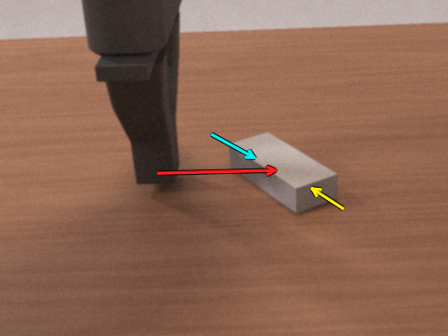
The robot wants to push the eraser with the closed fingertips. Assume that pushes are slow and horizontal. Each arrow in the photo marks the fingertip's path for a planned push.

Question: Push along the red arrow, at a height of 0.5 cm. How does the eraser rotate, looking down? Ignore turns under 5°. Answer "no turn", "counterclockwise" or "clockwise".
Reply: clockwise
